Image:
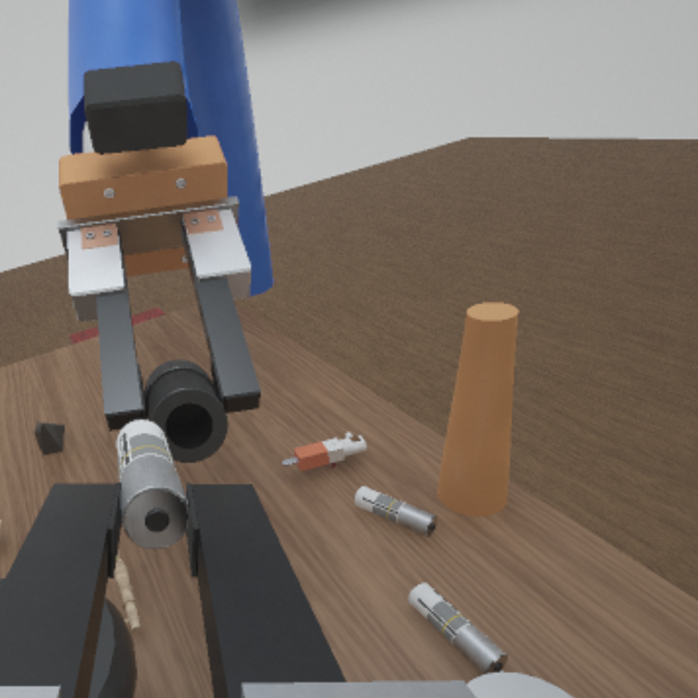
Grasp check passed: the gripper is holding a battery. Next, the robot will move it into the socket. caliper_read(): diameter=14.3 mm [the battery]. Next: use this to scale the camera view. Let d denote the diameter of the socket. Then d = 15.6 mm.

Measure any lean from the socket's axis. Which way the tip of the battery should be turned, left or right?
It should be turned to the right.
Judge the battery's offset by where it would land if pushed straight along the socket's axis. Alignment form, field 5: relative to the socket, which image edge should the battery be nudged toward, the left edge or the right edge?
Right edge
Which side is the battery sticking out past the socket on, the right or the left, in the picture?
left
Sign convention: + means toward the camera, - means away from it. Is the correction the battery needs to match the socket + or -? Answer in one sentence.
The correction is -.
